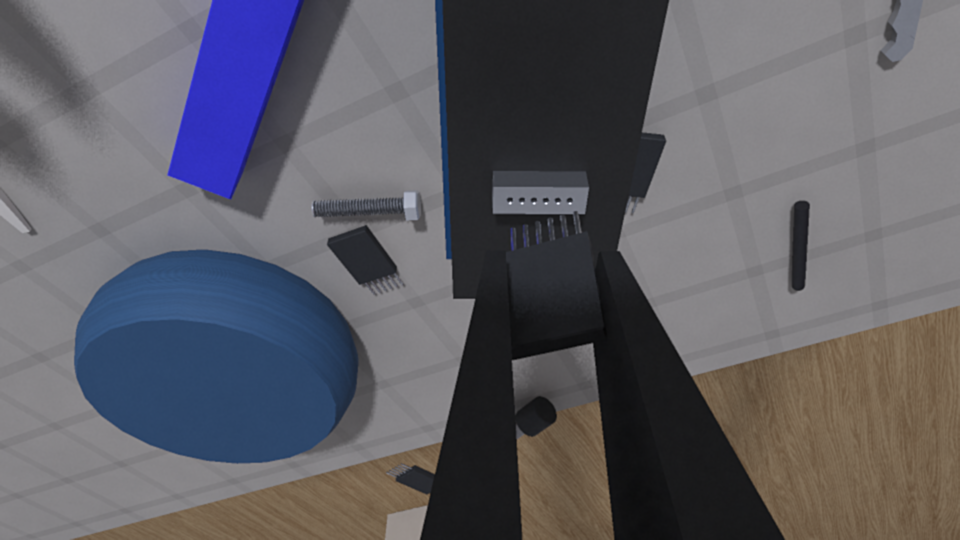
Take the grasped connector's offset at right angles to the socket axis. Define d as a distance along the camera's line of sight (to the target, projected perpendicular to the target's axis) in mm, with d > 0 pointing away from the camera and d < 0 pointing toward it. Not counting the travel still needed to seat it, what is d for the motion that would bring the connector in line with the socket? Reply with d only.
4
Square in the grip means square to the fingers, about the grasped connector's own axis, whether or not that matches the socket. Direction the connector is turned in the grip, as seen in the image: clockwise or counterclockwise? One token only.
counterclockwise
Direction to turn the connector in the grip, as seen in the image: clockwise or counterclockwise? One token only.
clockwise
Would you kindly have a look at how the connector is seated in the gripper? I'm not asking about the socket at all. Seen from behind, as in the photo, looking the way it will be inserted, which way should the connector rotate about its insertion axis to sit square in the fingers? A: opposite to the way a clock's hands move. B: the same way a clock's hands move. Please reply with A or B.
B
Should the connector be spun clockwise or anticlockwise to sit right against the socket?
clockwise
